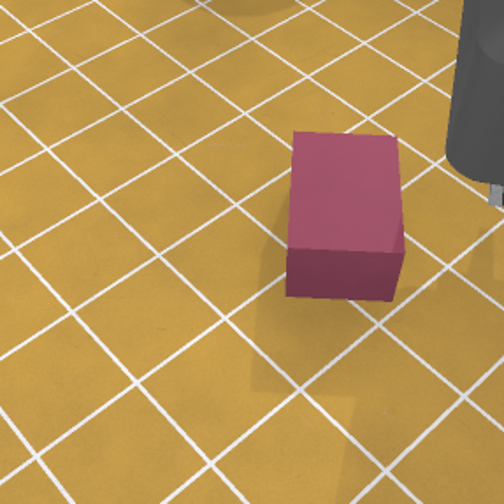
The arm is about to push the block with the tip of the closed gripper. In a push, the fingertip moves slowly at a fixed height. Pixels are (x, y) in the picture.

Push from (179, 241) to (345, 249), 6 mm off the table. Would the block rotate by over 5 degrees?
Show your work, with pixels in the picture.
In the picture, it goes mostly right.
The center of mass is at (342, 215). Projected to the push's height, it's at (340, 228).
The push's line passes below the center of mass.
Pushing right, below the center of mass, turns it counterclockwise.
Answer: Yes.
